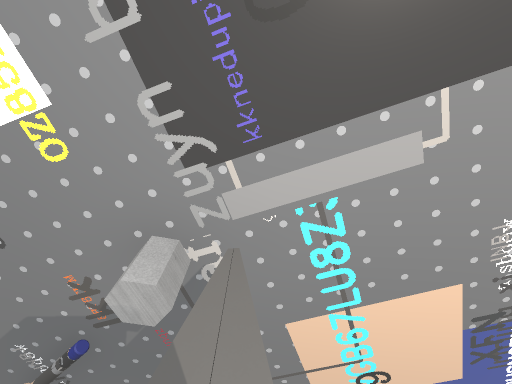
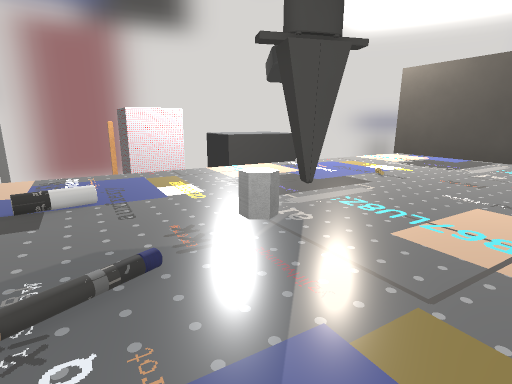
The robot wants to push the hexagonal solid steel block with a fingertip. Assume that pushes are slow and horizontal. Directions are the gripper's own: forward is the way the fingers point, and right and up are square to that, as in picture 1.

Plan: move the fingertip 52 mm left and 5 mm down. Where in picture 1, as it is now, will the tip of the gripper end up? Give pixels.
(144, 266)

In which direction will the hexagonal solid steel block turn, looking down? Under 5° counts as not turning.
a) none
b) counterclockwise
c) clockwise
b
